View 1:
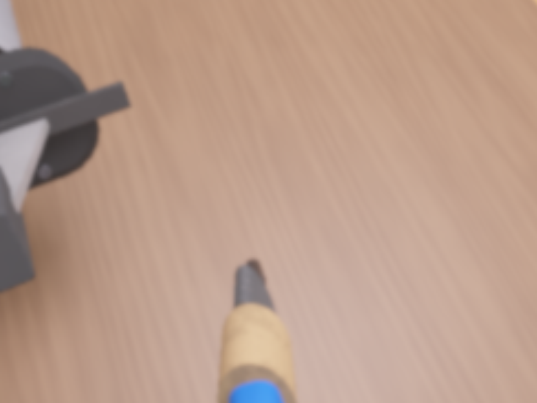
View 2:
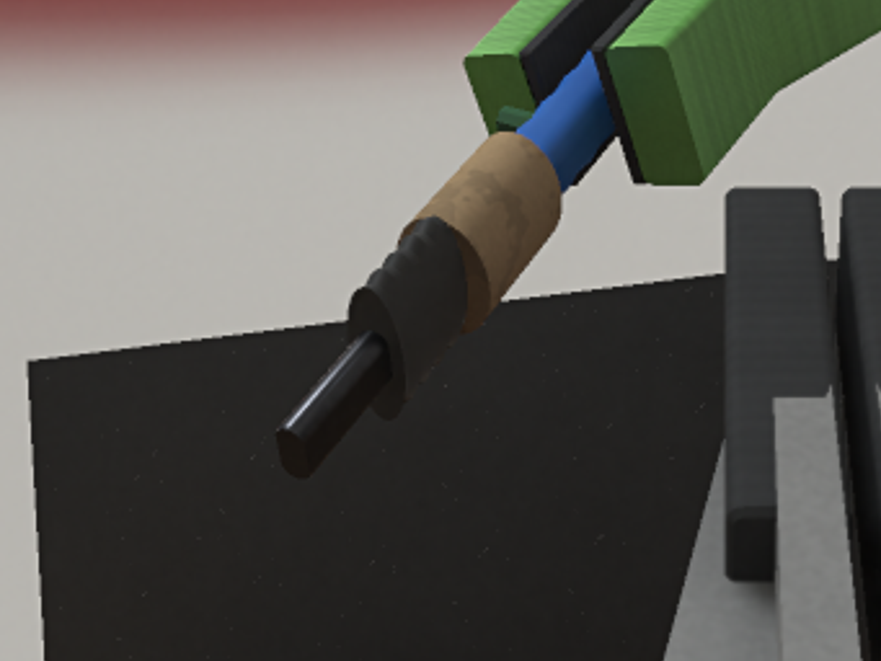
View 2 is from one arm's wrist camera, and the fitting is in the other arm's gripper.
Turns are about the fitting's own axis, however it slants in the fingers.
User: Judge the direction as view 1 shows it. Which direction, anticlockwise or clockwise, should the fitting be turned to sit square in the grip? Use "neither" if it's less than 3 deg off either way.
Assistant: clockwise
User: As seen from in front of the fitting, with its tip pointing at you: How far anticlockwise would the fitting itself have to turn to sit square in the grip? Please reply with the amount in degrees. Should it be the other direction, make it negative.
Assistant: 17
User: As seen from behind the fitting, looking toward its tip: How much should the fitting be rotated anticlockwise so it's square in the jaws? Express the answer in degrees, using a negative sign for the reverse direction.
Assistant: -17
